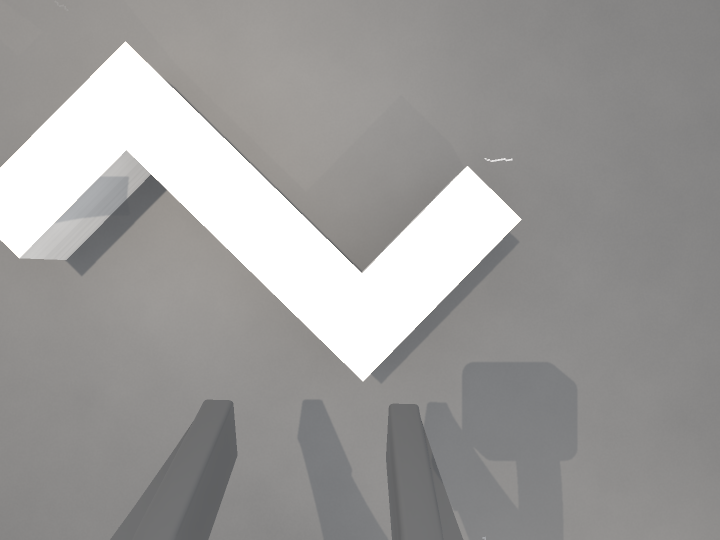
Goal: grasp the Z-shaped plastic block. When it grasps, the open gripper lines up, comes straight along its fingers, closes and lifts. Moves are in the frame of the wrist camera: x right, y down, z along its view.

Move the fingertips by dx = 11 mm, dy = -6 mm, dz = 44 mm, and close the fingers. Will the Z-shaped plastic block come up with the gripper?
No.
